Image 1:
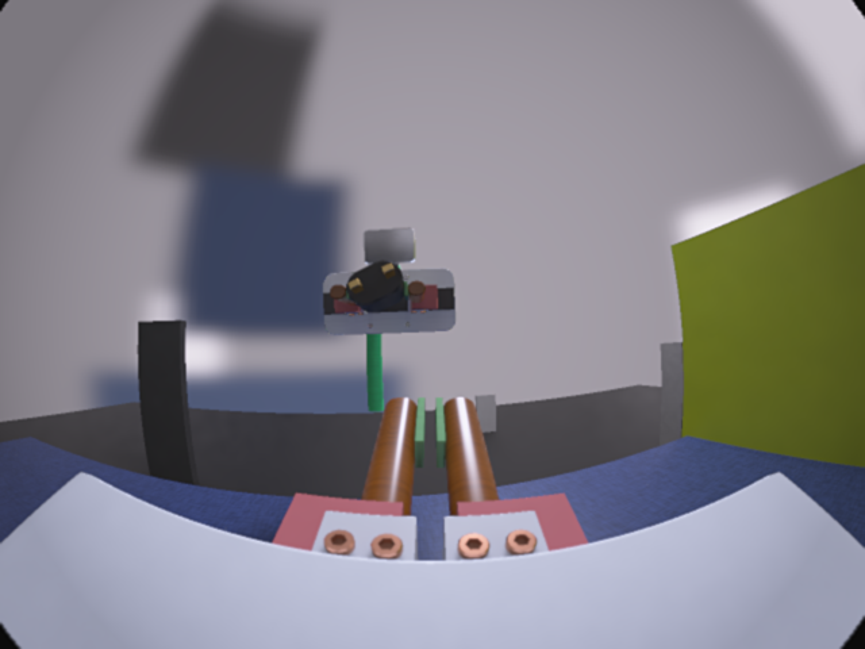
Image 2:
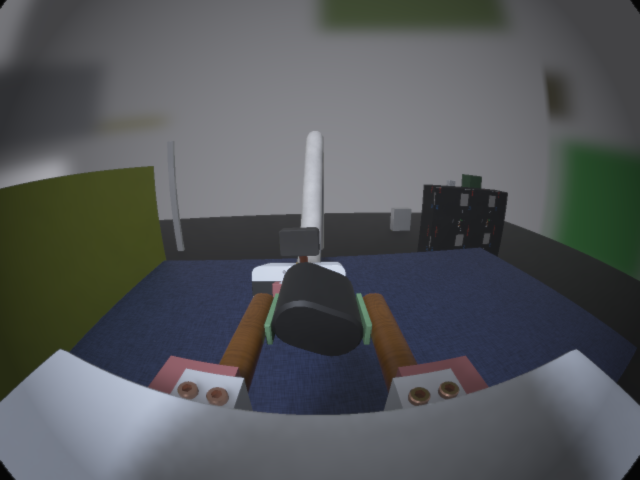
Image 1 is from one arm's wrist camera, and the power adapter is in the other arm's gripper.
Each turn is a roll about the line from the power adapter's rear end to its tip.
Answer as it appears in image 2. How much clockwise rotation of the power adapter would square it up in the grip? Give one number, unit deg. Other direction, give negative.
-23.1
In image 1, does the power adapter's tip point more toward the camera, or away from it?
Toward
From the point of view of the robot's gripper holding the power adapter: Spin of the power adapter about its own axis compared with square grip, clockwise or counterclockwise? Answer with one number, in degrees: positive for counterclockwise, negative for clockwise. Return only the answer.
-23.1
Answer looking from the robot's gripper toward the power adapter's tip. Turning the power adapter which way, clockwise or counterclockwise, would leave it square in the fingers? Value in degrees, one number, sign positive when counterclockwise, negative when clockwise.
23.1
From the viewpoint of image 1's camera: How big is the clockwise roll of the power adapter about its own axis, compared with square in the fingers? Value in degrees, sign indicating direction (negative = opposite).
-23.1
